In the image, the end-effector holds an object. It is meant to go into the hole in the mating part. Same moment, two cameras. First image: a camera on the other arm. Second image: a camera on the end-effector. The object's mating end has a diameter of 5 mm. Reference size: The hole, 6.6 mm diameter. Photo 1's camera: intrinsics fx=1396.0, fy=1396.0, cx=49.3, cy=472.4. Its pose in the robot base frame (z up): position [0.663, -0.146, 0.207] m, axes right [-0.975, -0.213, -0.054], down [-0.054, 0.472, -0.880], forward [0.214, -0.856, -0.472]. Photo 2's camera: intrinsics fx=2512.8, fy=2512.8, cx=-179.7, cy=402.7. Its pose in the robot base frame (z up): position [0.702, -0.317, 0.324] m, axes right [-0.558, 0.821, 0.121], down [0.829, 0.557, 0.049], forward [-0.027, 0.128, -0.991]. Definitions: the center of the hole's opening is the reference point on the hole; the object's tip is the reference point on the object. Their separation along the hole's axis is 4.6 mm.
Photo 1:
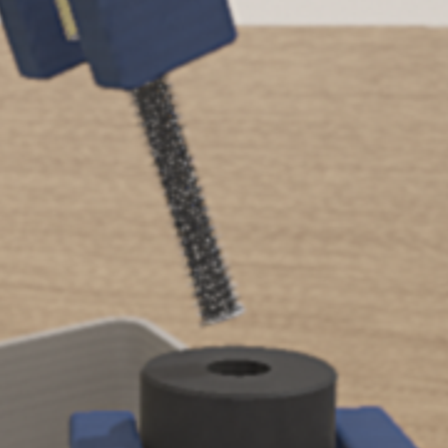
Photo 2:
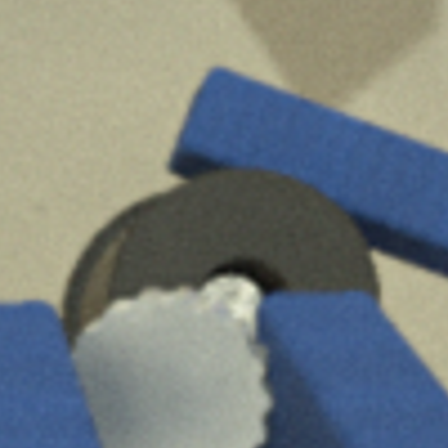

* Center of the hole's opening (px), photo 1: [238, 367]
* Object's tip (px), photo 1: [222, 319]
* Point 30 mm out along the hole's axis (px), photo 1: [246, 52]
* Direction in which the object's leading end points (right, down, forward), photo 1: [0.32, 0.93, 0.16]
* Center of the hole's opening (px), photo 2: [245, 302]
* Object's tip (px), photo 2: [230, 310]
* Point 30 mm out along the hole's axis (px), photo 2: [323, 261]
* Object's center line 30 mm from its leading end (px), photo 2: [172, 388]
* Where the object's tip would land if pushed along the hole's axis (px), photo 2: [220, 315]
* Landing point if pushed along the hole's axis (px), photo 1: [221, 364]
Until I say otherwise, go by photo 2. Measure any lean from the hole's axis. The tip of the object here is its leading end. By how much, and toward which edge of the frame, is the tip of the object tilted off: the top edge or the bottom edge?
13° toward the top edge
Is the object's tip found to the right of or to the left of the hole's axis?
Left
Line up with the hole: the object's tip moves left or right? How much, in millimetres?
Right, 1.7 mm
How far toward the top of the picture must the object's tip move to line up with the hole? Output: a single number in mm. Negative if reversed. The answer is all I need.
0.9
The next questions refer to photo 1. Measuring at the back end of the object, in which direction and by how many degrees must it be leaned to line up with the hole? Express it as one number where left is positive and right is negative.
-19°
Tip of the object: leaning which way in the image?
Right
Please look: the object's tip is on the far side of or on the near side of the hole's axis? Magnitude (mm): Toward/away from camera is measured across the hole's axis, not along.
Far side, 1.1 mm
